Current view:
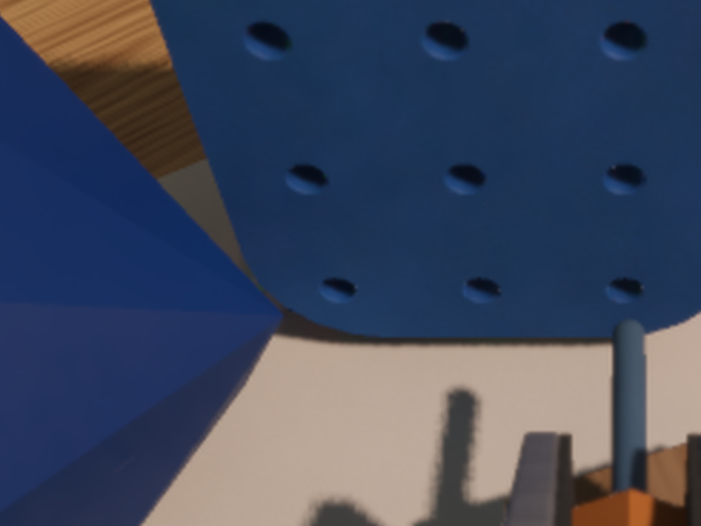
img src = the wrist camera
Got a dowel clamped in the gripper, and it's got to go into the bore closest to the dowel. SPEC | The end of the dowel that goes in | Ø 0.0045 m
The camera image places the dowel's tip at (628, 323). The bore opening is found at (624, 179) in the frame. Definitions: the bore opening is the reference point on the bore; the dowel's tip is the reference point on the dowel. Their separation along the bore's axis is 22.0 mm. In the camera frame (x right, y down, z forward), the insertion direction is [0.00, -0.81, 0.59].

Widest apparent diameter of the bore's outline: 37 px
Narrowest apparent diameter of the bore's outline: 26 px
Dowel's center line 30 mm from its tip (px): (629, 509)
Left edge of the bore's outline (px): (605, 179)
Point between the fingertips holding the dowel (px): (629, 484)
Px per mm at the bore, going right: 7.0
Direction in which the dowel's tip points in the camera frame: [0.00, -0.77, 0.64]
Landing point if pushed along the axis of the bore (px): (628, 204)
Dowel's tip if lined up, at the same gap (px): (624, 299)
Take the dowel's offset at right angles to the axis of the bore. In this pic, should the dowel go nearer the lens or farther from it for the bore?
Nearer
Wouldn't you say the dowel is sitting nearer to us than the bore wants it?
No
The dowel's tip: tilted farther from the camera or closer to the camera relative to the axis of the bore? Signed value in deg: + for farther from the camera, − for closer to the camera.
4
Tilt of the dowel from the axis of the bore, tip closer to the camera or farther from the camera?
Farther
